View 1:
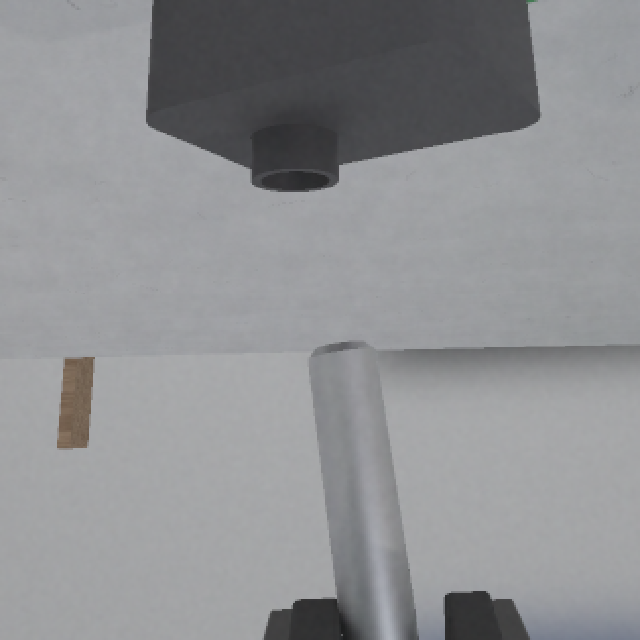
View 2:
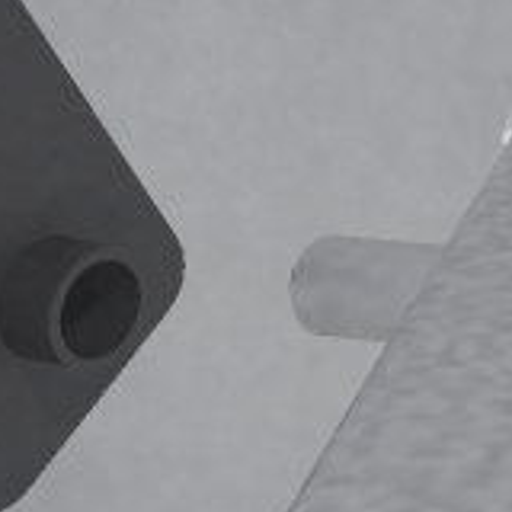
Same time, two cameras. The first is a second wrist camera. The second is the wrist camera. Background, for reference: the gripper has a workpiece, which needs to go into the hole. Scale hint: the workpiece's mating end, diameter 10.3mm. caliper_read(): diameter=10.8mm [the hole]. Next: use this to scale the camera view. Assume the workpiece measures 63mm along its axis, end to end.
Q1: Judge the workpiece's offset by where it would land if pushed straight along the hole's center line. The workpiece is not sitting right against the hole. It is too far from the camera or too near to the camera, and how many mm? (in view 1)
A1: Too far from the camera, by 4 mm.

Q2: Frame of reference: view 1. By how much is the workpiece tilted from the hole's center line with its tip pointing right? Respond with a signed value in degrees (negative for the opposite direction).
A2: -6

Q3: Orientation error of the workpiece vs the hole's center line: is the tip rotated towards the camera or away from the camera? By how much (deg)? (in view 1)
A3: away, 1 degree

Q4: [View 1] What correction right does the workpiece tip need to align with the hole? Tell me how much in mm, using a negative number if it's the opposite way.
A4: -6

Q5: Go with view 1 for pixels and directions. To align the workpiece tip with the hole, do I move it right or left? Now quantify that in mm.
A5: left, 6 mm

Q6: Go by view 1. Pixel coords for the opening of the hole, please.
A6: (295, 181)

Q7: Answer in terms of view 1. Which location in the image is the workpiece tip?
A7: (340, 344)

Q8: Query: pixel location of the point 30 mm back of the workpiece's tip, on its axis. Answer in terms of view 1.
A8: (370, 566)

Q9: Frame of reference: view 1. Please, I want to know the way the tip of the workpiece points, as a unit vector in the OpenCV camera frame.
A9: [-0.15, -0.92, 0.36]

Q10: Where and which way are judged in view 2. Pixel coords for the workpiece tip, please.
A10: (314, 283)

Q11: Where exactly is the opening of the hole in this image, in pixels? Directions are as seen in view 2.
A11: (101, 309)

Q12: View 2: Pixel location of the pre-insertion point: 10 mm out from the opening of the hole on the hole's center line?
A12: (176, 327)

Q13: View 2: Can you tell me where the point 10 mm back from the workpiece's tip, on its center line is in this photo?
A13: (395, 292)

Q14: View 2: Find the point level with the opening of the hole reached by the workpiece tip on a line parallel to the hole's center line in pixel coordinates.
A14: (122, 242)

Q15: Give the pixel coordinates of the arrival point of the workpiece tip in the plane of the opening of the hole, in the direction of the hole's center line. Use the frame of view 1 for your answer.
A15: (336, 186)

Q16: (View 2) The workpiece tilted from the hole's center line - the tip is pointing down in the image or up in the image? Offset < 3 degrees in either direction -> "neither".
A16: down

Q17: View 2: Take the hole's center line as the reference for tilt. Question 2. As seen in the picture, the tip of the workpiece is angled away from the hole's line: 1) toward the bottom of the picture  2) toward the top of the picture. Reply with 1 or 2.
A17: 1
